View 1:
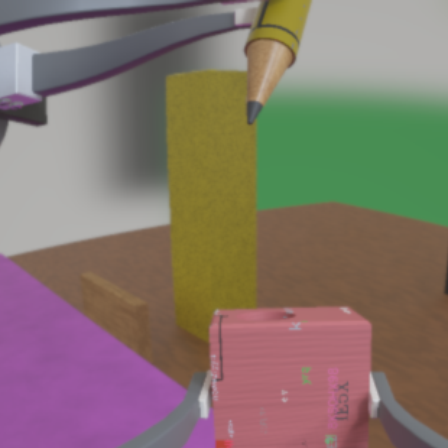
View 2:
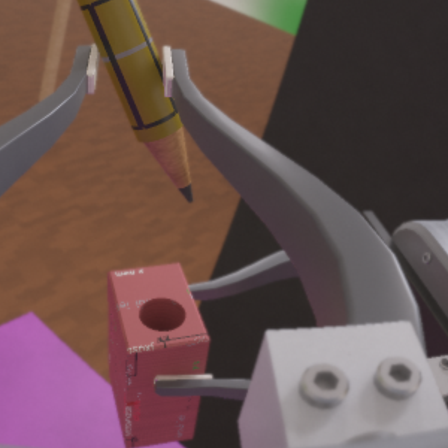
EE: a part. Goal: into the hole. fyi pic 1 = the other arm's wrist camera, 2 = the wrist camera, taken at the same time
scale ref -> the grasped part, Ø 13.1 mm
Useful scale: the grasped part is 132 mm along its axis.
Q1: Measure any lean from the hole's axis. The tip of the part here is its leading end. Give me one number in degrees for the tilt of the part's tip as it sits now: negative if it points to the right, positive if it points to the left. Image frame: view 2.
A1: -24.5°

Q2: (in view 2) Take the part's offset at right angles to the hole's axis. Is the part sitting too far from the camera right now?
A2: No

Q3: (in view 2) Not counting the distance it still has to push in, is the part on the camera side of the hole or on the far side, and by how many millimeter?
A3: On the camera side, 1.6 mm.

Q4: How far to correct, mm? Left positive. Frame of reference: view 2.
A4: 5.5 mm

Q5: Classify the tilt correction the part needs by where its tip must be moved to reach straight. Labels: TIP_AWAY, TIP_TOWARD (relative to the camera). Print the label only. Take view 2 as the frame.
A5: TIP_AWAY

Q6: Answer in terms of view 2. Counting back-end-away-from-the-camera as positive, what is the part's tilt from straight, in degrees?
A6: 7.7 degrees

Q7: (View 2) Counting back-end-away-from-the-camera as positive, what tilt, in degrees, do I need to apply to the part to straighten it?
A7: -7.7 degrees
